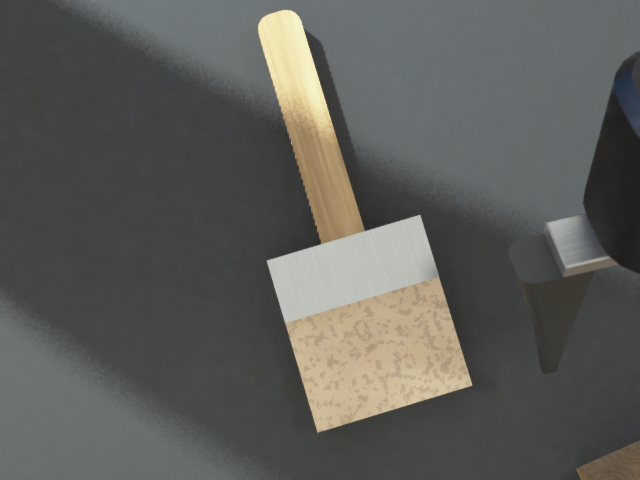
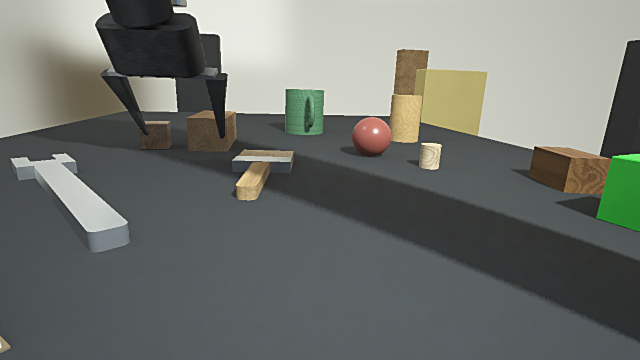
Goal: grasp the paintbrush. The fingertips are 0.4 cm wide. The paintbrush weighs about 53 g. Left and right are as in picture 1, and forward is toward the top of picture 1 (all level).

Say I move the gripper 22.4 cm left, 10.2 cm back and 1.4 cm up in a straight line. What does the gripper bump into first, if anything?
The ball
